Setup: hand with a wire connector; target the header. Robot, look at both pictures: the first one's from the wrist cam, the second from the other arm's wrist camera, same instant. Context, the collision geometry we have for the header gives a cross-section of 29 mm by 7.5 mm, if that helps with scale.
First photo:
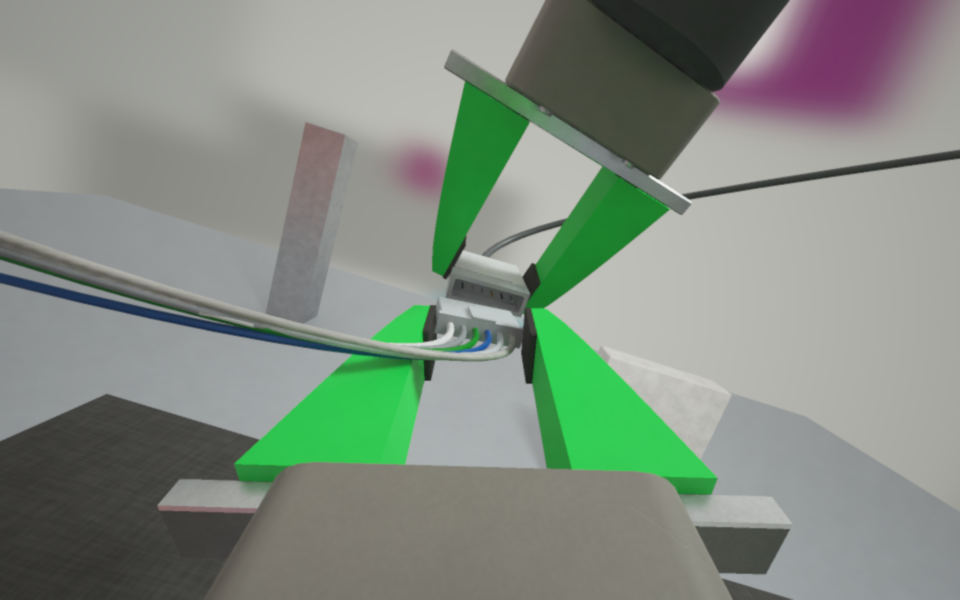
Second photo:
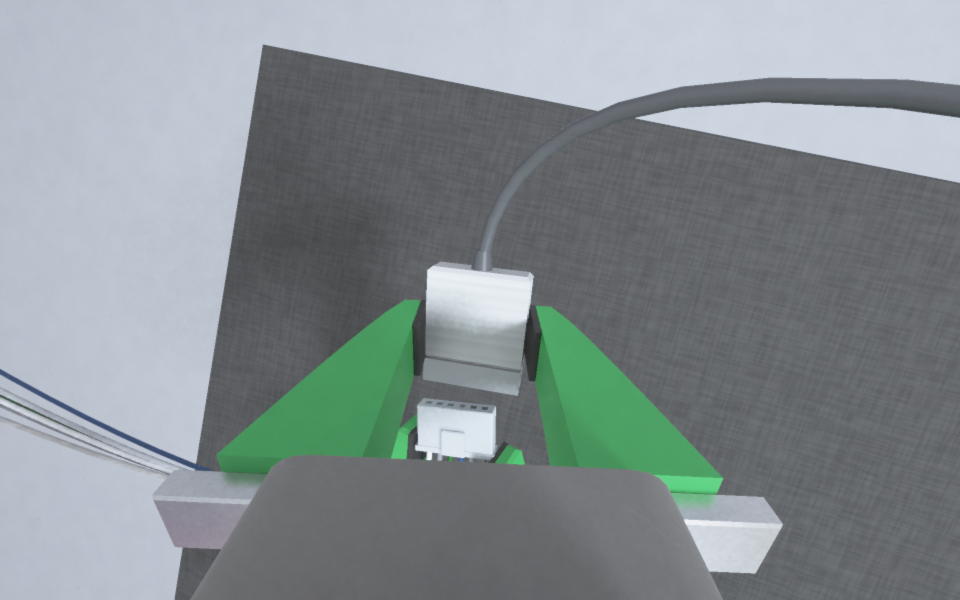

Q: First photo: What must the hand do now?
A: Tilt the wire connector's back end 7° to the left and 3° away from the viewer, pivoting on its leading end. Move the wire connector 7 mm to the right. Then slide it straight in.

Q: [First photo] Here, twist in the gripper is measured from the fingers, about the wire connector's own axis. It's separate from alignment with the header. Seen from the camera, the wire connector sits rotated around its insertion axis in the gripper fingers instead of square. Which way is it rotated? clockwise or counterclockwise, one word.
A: clockwise

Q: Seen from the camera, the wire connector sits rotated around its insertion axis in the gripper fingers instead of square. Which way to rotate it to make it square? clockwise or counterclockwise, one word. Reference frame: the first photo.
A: counterclockwise
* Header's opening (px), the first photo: [487, 296]
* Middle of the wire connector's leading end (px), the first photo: [473, 312]
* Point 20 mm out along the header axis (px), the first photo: [492, 317]
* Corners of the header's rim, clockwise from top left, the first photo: [455, 278], [524, 296], [518, 313], [450, 295]
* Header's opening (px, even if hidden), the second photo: [472, 380]
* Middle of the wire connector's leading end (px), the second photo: [456, 405]
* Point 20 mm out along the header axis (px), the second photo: [468, 430]
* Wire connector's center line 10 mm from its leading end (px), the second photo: [456, 430]
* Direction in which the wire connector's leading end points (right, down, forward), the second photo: [0.01, -0.98, -0.17]
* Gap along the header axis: 13 mm
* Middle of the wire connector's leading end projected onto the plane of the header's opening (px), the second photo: [458, 373]
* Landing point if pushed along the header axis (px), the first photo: [471, 299]

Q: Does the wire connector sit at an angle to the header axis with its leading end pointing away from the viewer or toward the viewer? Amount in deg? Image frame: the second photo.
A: 6° away
